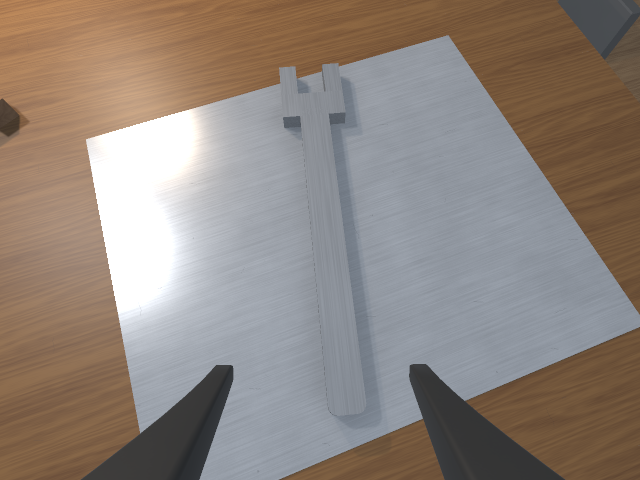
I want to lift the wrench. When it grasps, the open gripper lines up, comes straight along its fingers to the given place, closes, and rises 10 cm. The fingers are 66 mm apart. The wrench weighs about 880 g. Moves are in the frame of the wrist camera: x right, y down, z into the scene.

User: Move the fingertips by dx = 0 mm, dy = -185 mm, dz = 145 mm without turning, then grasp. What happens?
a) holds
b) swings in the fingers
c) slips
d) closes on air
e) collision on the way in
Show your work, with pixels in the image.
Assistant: Open fingertips: (275, 53) and (366, 53)
Their height above the table: 70 mm
Way in: clear.
Between the pads: nothing. They close 66 mm short of it.
Answer: d

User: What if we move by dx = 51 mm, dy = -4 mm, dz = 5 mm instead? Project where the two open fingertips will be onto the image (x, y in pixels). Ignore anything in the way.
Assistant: (367, 356) and (537, 356)

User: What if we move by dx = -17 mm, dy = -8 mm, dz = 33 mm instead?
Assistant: (210, 332) and (355, 331)
